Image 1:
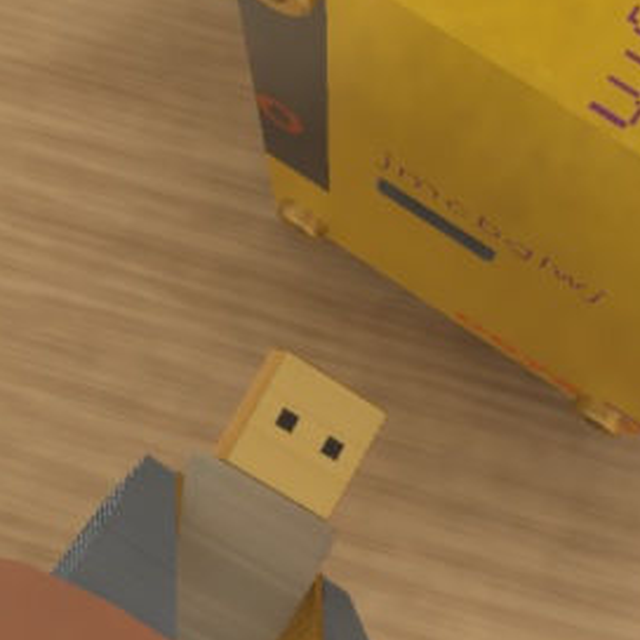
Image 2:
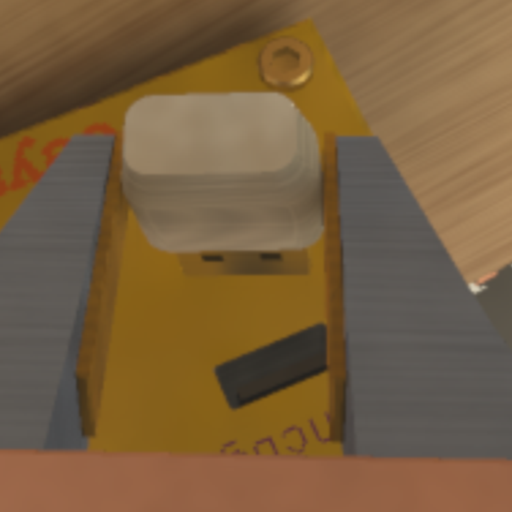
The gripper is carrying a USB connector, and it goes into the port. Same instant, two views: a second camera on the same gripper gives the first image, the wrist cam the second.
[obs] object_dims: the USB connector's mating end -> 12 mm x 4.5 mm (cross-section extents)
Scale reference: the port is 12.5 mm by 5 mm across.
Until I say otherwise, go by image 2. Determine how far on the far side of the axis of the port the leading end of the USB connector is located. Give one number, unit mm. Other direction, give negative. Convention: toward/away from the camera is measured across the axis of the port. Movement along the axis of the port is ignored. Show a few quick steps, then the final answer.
Image 2: leading end at x=248, y=252, port at x=278, y=365
Image 1: leading end at x=331, y=380, port at x=435, y=220
Let g be the gap along the axis, d the offset away from image 2's camera, and s the offset to the right in image 2
s ≈ -1.9 mm
In image 2 it looks 10.5 mm out along the axis: 0.31 g + 0.95 d + 0.02 s = 10.5
In image 1 it looks 17.4 mm out along the axis: 0.97 g + 0.22 d - 0.06 s = 17.4
Solving: g = 16.5 mm, d = 5.7 mm
So: 5.7
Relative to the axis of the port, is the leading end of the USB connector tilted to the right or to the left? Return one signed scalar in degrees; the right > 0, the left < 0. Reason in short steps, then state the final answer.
Leading end at x=248, y=252
20 mm back along its center line: x=223, y=176
If it were straight, that would be at x=238, y=159
The difference has a component of 16.1 px to the left
At about 12.27 px/mm, that's 16.1 / 12.27 = 1.3 mm
Its back end leans asin(1.3 / 20) = 4° that way, so its leading end points to the right
So: 4
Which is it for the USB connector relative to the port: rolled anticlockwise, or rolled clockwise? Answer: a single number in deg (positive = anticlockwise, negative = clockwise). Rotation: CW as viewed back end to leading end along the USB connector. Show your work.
Across its leading end, its midline runs from x=184, y=254 to x=312, y=251
Matched to the port, that would run from x=189, y=279 to x=306, y=227
So it's rolled about 24° clockwise
So: -24
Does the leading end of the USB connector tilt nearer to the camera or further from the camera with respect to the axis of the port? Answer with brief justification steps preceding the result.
If it were straight, the USB connector would be seen about 23° from end-on
It's seen about 19° from end-on
Its back end leans 23 - 19 = 4° nearer to the camera, so its leading end points further from the camera
So: Further
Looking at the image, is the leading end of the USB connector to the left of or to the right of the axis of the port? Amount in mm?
1.9 mm left
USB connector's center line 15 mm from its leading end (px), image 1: x=252, y=517
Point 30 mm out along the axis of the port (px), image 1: x=245, y=497
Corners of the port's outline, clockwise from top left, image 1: x=377, y=174, x=497, y=252, x=490, y=264, x=375, y=189
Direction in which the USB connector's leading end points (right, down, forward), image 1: [0.50, -0.87, 0.01]
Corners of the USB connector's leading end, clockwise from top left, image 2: x=185, y=231, x=312, y=228, x=312, y=275, x=184, y=277
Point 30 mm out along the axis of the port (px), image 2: x=270, y=252
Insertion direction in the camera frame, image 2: [0.07, 0.47, 0.88]
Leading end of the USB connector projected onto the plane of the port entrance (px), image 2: x=254, y=313
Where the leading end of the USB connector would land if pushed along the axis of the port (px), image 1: x=430, y=235
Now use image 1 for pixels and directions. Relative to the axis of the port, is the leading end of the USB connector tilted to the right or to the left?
Left
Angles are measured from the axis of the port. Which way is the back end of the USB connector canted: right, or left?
It's canted right.
